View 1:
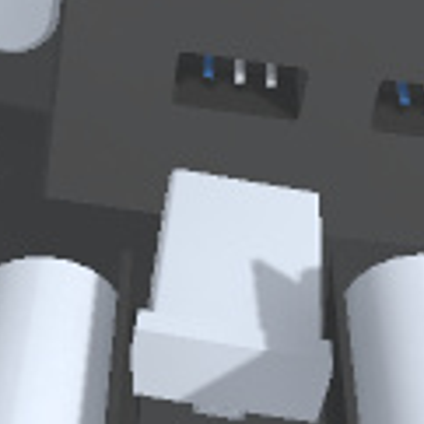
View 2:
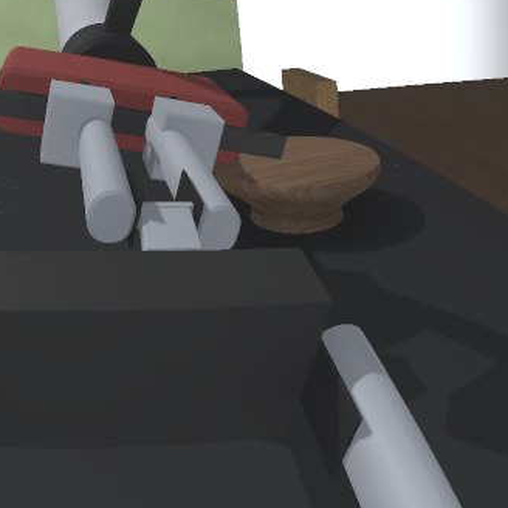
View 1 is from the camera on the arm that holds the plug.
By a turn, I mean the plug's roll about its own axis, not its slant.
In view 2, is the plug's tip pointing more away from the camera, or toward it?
toward

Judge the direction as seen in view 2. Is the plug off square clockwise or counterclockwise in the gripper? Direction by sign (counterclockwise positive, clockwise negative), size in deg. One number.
+11

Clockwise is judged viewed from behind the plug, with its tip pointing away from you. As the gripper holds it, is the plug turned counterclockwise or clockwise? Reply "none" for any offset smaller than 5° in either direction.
clockwise
